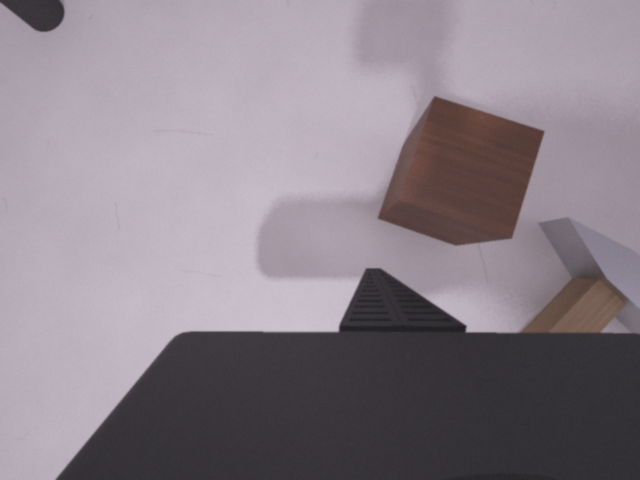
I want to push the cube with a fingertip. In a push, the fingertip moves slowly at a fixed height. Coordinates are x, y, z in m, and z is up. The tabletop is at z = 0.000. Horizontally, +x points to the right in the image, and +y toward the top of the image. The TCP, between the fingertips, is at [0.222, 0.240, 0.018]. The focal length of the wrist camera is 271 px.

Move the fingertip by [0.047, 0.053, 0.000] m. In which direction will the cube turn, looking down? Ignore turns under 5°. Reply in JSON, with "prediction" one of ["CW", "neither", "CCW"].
{"prediction": "CCW"}

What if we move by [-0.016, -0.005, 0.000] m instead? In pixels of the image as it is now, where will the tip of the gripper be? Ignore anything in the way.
[343, 291]

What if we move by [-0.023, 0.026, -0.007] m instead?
[330, 236]

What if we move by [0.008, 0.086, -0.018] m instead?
[377, 147]

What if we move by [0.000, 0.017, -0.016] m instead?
[367, 252]

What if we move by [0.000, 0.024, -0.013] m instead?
[368, 240]

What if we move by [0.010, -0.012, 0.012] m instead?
[397, 306]
